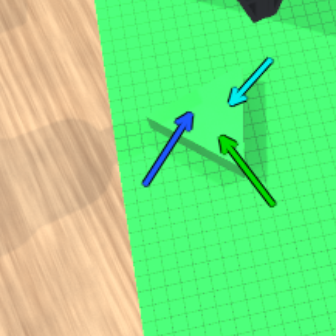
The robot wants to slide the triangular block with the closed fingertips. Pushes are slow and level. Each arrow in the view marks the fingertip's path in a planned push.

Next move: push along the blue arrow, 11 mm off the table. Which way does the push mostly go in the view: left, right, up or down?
up

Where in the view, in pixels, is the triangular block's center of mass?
(211, 121)

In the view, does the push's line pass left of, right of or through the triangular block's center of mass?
Left of it

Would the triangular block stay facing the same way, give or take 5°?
No
